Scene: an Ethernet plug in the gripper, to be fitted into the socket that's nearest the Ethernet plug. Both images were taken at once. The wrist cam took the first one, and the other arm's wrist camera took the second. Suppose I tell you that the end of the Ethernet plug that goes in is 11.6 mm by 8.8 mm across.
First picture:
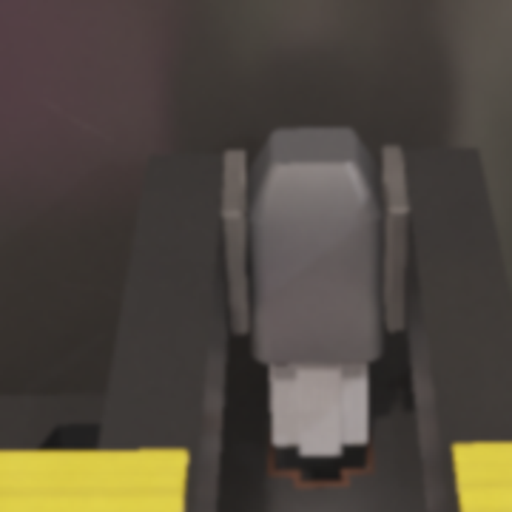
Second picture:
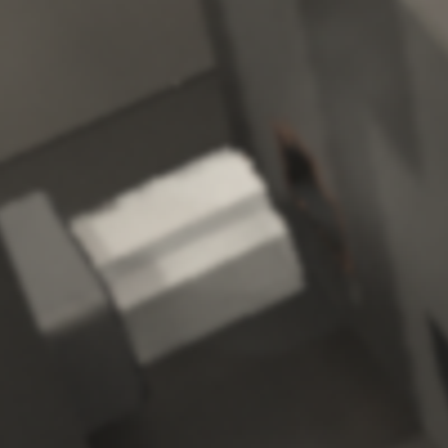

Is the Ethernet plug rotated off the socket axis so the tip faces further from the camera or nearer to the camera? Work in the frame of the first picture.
nearer
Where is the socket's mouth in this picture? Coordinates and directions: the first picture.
(320, 452)
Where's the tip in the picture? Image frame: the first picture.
(319, 429)
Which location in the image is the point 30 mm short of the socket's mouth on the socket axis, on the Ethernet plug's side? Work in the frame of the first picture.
(316, 262)
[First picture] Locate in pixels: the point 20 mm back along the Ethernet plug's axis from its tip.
(316, 297)
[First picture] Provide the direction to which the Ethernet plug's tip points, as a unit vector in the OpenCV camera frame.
[0.02, 0.86, 0.51]
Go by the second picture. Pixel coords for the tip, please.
(268, 215)
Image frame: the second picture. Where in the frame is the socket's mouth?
(312, 196)
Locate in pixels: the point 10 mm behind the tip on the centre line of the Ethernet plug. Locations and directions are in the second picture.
(156, 268)
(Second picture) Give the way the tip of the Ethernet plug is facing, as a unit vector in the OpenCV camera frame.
[0.83, -0.43, 0.35]
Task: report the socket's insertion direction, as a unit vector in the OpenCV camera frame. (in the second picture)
[0.83, -0.39, 0.39]
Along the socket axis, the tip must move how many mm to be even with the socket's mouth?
4.1 mm
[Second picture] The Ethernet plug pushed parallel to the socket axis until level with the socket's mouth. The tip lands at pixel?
(312, 197)
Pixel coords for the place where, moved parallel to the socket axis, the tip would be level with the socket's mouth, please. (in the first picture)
(320, 452)
